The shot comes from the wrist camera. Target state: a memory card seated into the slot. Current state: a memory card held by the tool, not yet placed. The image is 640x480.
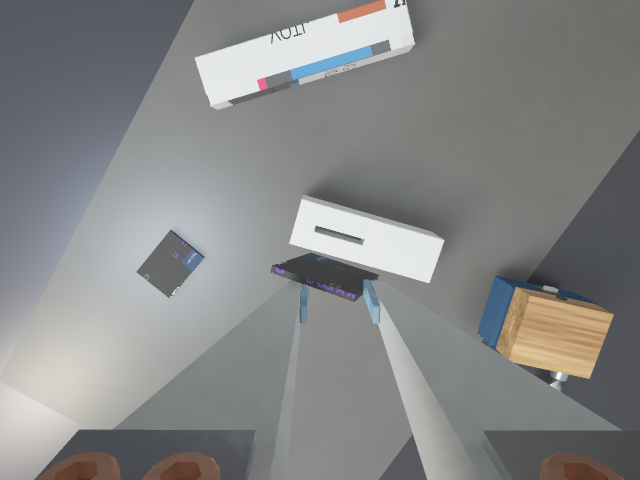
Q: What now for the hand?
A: Swing the memory card's rear end 18 deg right and 6 deg down in the image, pivoting on its leading end. Shift the memory card 2 mm right and 2 mm down in the image. Then slide it straight in.
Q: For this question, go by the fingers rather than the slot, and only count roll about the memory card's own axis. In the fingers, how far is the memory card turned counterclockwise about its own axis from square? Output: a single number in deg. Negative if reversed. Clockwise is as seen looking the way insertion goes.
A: -16
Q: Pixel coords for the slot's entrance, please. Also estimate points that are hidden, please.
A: (339, 235)
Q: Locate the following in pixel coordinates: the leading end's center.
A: (343, 266)
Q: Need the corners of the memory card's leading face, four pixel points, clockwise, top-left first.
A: (311, 252), (379, 274), (377, 280), (309, 258)
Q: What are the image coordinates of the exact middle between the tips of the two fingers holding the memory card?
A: (335, 286)
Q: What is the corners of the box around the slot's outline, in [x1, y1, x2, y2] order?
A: [314, 225, 364, 245]
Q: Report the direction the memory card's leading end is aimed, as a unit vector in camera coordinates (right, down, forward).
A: [0.33, -0.08, 0.94]
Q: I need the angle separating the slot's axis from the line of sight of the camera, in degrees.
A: 10
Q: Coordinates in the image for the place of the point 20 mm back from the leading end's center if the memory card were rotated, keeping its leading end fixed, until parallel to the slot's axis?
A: (347, 283)
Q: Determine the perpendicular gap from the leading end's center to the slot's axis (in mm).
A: 3
